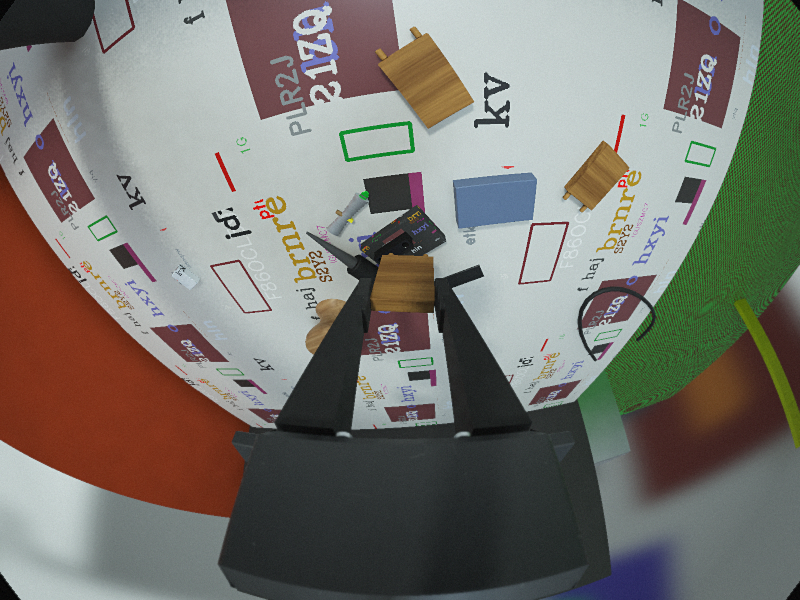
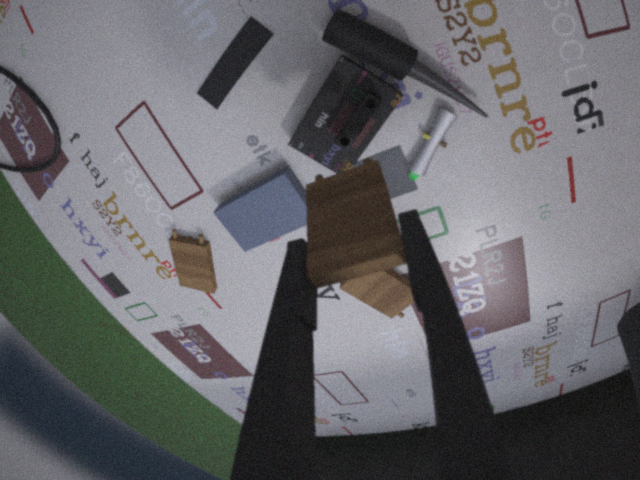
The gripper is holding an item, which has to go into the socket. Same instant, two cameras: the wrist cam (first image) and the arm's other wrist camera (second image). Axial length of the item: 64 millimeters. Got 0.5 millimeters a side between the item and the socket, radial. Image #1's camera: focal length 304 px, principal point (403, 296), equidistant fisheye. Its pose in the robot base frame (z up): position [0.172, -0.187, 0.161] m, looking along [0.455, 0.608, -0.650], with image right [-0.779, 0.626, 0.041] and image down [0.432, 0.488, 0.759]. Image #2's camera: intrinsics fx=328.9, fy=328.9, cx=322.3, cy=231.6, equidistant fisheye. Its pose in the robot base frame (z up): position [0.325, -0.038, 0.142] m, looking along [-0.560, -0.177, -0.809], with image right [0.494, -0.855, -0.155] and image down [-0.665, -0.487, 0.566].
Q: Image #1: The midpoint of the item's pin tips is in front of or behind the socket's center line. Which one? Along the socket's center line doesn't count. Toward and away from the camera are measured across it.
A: in front

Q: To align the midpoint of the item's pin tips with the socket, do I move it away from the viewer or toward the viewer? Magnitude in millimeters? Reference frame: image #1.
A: away, 14.9 mm

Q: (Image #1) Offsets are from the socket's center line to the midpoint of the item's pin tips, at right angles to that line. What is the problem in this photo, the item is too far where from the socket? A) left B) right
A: B

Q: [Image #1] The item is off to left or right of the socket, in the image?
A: Right

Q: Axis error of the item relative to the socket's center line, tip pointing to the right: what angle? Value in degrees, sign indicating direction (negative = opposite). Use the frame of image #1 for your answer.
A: 6

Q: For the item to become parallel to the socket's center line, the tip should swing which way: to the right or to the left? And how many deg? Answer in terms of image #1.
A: left, 6°

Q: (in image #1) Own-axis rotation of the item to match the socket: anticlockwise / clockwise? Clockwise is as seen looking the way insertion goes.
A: anticlockwise

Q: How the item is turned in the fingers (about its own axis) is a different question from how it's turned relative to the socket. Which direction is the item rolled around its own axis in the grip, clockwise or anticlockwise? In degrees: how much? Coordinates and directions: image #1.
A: 0°

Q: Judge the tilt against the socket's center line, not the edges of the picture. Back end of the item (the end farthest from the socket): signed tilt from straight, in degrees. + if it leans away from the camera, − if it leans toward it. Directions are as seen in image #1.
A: -15°

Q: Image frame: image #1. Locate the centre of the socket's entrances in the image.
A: (393, 252)

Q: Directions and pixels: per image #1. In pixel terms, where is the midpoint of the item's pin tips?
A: (408, 255)

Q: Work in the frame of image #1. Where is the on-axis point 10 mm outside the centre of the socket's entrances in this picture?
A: (393, 260)

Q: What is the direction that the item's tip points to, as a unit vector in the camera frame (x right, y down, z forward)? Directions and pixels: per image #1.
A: [0.07, -0.57, 0.82]

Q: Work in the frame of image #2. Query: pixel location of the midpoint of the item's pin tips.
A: (343, 168)

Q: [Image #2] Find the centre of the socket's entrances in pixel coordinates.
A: (357, 123)

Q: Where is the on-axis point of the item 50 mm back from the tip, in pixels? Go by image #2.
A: (354, 242)

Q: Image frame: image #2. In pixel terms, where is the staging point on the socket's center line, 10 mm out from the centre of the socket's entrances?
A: (356, 128)

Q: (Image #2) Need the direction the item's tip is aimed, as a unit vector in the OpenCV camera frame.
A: [-0.04, -0.72, 0.69]

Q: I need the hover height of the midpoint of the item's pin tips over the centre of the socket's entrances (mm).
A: 21.4 mm

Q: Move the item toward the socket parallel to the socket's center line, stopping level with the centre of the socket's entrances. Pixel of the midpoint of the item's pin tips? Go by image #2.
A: (346, 153)

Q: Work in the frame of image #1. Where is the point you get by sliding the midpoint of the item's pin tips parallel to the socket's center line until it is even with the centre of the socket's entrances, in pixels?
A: (406, 238)

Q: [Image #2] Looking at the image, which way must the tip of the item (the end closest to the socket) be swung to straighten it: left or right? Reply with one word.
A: right
